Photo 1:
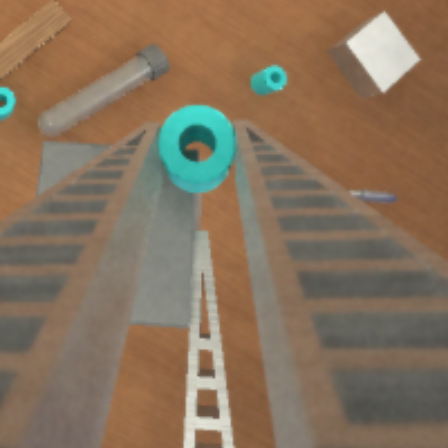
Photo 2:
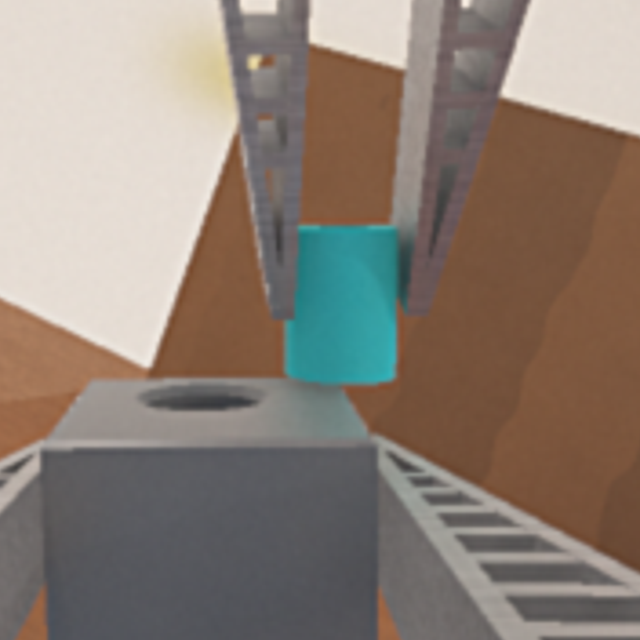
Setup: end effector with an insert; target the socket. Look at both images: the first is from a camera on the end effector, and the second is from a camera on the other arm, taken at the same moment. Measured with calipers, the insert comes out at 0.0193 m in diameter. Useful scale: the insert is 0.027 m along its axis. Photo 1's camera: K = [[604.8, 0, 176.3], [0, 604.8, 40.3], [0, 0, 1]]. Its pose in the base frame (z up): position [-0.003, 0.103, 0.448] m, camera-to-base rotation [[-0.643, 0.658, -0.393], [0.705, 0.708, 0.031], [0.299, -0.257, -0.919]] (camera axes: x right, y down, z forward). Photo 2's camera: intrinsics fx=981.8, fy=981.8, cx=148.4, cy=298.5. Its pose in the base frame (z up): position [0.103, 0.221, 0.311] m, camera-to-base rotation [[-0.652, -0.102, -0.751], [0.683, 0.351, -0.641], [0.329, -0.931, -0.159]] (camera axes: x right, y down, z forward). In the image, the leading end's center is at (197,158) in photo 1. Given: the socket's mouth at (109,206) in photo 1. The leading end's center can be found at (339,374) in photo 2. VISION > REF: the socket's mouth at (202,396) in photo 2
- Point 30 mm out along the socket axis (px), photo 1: (88,197)
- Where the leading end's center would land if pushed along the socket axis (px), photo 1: (197,158)
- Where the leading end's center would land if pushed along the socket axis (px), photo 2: (339,379)
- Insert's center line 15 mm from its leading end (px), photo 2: (341,291)
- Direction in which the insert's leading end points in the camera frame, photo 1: [0.03, 0.33, 0.94]

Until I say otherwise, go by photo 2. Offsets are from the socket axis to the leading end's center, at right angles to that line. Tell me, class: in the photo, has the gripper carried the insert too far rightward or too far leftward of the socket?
It has carried it too far rightward.

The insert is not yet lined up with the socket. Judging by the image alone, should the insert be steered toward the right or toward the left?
Toward the left

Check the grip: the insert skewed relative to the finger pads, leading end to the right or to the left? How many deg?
1.7° left

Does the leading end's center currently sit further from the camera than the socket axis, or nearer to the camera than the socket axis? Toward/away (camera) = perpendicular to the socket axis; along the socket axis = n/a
Further

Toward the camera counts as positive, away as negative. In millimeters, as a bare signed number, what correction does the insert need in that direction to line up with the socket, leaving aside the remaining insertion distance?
15.6

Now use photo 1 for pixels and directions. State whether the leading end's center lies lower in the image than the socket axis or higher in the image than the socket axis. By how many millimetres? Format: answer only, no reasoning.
13.1 mm higher

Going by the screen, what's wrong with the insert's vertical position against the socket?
It's high
